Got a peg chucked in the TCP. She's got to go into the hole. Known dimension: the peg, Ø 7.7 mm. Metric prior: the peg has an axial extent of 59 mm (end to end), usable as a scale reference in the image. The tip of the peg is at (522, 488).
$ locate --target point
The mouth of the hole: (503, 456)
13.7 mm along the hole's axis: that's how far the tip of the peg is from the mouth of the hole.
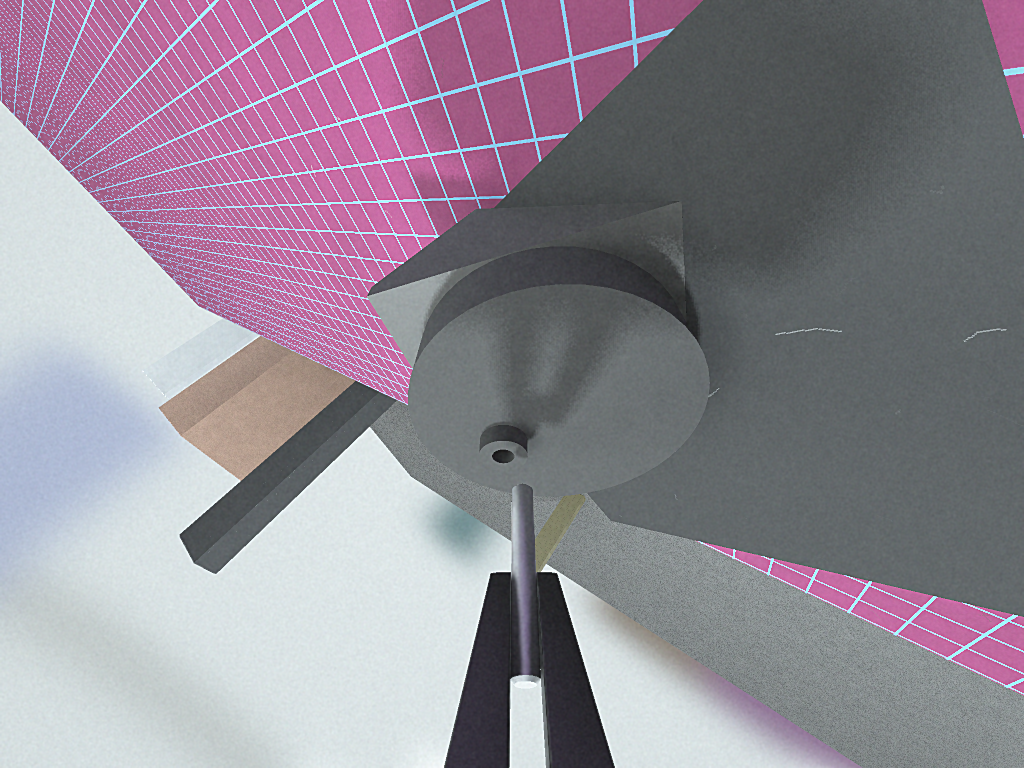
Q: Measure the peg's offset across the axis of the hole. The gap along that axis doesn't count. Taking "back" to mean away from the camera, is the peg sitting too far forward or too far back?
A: too far back

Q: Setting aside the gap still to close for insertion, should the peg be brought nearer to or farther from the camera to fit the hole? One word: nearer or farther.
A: nearer

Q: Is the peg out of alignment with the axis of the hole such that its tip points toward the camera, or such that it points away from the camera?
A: Away

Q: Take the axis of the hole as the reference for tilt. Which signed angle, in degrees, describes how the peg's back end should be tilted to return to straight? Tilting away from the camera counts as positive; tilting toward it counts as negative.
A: +4°

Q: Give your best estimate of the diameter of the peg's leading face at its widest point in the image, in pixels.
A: 15 px

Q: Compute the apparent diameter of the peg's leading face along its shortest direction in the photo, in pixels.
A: 10 px

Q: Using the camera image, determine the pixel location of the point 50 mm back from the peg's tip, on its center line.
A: (524, 643)

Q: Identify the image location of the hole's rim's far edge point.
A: (503, 463)

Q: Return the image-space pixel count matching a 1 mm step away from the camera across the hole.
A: 1.6

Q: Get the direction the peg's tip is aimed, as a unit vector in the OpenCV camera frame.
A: [0.00, -0.62, 0.79]

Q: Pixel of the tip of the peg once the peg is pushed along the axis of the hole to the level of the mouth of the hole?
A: (521, 458)

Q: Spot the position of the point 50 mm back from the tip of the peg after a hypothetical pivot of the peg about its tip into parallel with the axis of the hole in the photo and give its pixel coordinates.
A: (524, 647)

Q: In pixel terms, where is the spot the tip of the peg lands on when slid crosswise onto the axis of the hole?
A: (502, 487)
